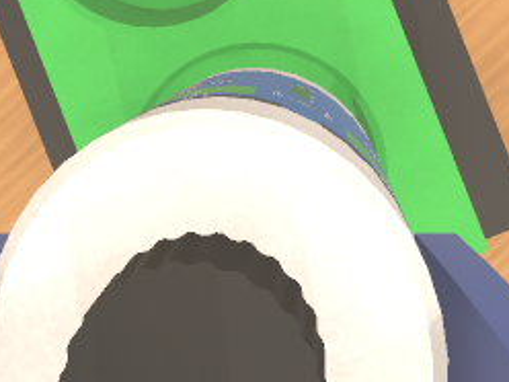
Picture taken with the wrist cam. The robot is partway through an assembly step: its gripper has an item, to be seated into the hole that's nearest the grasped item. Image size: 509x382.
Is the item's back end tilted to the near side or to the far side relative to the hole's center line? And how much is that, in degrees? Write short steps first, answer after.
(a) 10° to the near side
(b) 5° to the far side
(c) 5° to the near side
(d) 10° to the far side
Leading end at (257, 195)
50 mm back along its center line: (236, 260)
If it were straight, that would be at (270, 309)
The difference has a component of 50.1 px to the near side
At about 5.84 px/mm, that's 50.1 / 5.84 = 8.6 mm
Its back end leans asin(8.6 / 50) = 10° that way, so its leading end points to the far side
Answer: a
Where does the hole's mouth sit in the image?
(256, 173)
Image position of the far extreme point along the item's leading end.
(270, 320)
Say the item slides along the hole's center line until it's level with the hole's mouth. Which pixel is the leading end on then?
(254, 174)
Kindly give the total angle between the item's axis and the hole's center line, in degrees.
11°
